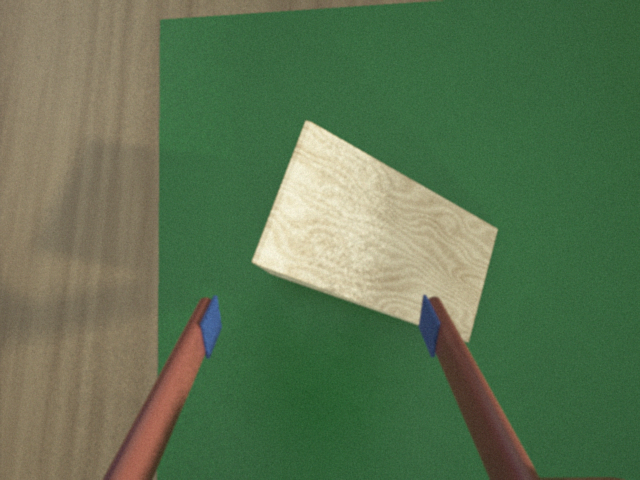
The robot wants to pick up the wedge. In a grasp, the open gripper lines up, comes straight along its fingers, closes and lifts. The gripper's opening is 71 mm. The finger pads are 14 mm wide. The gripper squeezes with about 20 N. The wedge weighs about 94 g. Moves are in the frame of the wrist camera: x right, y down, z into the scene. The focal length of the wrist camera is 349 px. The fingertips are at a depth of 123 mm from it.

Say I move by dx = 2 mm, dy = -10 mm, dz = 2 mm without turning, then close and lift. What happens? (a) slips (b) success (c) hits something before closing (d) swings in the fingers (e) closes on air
e

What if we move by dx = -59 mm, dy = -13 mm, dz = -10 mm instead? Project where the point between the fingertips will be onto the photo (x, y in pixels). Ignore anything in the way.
[138, 277]

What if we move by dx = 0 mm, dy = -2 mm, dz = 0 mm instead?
[320, 306]

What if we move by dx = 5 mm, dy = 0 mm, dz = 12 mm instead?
[333, 305]
